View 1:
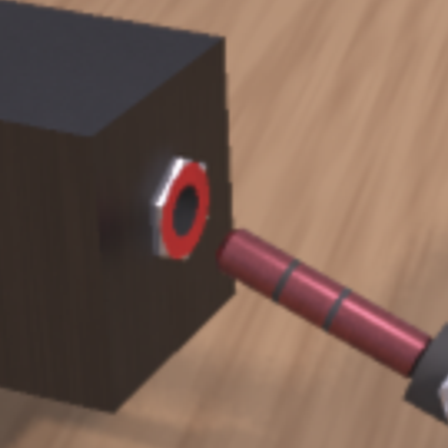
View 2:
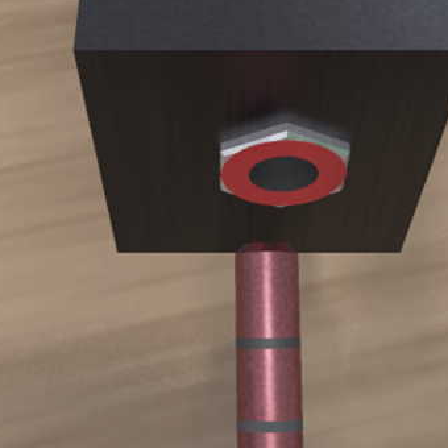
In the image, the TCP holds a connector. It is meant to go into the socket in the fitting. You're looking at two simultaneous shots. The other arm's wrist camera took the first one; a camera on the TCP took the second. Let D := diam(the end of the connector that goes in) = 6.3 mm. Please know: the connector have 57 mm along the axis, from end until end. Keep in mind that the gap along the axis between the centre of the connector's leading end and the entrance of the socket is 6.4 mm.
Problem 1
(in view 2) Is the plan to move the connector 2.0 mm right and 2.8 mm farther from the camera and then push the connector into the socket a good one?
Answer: Not yet. That move goes the wrong way. Tilt the connector's back end 22° closer to the camera, pivoting on its tip. Shift the connector 2.0 mm right and 2.8 mm closer to the camera. Then guide it straight in.
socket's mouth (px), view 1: (185, 210)
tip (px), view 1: (224, 245)
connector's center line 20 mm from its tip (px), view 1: (358, 322)
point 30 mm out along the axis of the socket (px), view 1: (398, 253)
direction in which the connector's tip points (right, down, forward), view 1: [-0.87, -0.49, 0.10]
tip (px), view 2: (266, 244)
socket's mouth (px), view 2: (283, 174)
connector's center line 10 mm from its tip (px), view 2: (268, 348)
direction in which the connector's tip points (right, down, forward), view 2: [-0.01, -0.98, 0.21]
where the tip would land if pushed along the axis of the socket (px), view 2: (264, 188)
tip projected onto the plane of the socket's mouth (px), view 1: (179, 236)

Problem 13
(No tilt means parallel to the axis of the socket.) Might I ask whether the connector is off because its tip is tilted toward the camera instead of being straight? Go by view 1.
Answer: Yes

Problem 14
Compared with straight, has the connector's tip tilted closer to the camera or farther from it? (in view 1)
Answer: Closer to the camera.
